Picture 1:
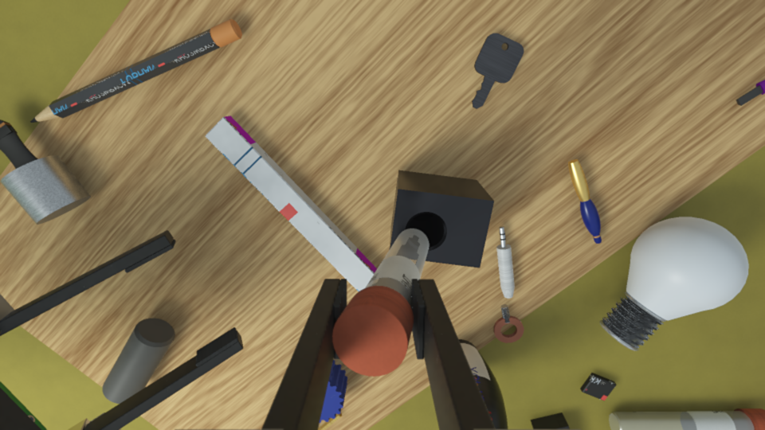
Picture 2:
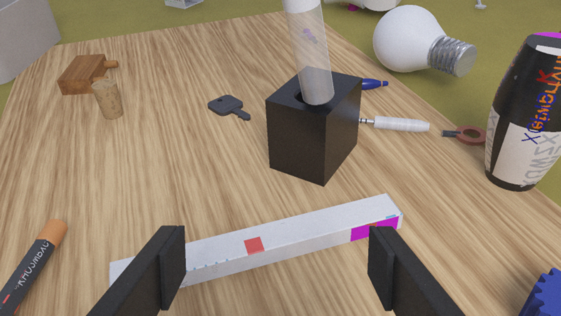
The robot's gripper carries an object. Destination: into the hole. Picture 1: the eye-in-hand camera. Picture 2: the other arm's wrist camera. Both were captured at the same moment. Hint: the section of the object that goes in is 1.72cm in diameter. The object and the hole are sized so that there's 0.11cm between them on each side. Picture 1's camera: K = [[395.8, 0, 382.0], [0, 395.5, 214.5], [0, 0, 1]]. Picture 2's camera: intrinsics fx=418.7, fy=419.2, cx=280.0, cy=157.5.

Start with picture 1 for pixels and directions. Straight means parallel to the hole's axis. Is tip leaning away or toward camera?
away
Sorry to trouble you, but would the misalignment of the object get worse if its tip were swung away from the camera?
Yes
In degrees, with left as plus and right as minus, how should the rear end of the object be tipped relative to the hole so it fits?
-7.0°
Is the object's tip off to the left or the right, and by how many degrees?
The right, 7.0°
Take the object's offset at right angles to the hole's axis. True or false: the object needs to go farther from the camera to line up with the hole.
False
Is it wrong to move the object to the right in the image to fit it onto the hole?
No
